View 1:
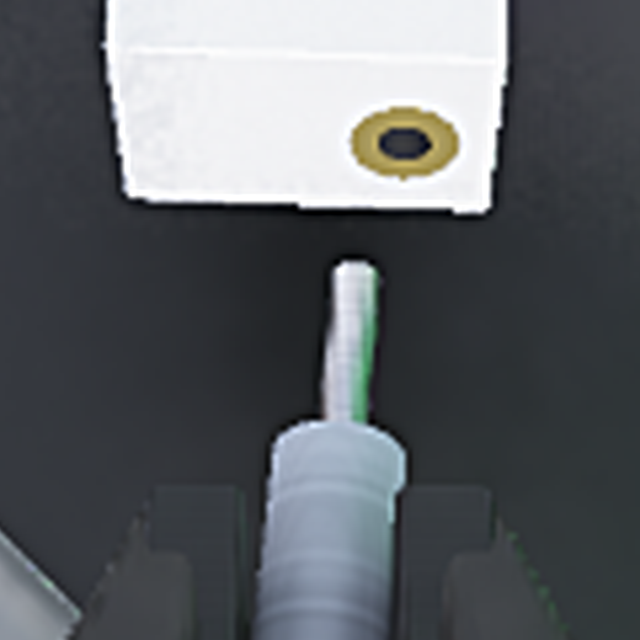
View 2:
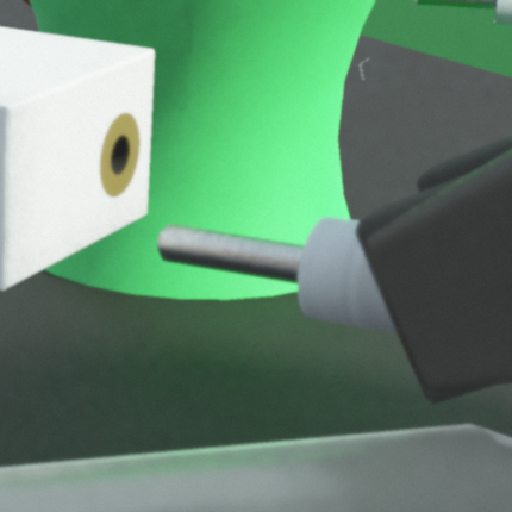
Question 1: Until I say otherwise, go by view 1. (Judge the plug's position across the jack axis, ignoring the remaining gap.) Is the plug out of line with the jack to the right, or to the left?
left
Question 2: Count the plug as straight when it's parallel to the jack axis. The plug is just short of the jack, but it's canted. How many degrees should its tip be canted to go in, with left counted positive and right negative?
+2.4°
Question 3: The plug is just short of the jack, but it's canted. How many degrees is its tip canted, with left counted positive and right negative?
-2.4°
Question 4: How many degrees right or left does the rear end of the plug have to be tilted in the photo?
2.4° right.
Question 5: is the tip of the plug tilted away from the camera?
yes
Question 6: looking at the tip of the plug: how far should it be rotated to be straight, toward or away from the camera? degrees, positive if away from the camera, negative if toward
-2.4°
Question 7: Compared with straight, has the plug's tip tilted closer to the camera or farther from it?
Farther from the camera.
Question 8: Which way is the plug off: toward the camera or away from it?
Away from the camera, 7 mm.
